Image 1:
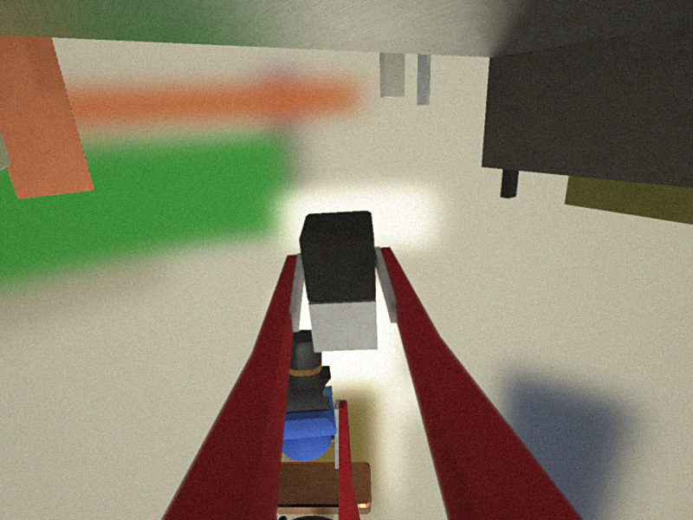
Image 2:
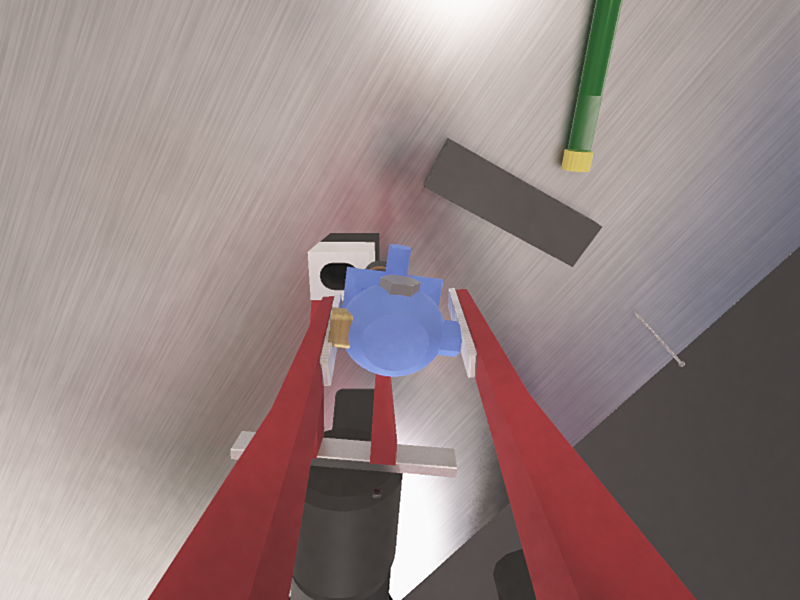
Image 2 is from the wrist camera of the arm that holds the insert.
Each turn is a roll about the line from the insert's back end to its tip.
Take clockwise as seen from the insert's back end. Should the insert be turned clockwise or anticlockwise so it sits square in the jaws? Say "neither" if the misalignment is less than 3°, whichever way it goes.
Anticlockwise
